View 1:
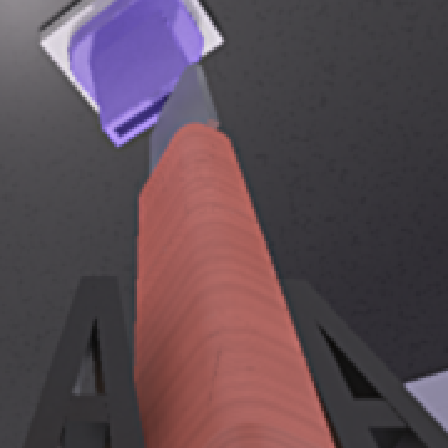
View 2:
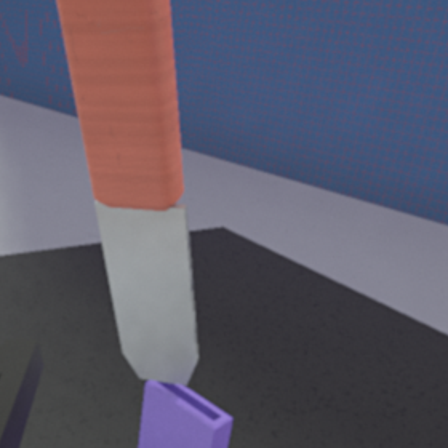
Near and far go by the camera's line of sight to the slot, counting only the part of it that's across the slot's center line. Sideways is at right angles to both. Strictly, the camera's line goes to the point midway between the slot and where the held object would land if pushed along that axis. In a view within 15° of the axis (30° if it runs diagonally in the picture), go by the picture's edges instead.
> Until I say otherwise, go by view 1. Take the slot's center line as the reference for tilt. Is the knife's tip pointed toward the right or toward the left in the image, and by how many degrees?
Toward the right, 4°
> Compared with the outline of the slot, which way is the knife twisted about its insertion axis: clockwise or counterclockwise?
It's twisted counterclockwise.
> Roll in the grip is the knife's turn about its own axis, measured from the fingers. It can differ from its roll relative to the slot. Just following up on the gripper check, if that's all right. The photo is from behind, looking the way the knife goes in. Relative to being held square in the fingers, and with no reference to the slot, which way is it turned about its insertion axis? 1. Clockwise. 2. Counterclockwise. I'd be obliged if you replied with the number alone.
1
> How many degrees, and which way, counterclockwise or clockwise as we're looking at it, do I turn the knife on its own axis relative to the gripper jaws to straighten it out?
22 degrees counterclockwise
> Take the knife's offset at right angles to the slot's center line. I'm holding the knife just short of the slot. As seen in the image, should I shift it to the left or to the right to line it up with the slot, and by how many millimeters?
To the left, 5 mm
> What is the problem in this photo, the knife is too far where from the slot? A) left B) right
B
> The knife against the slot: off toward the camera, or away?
toward the camera
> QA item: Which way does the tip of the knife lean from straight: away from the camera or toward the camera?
The tip leans 15° away from the camera.
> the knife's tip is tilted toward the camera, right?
no
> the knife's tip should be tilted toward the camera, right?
yes
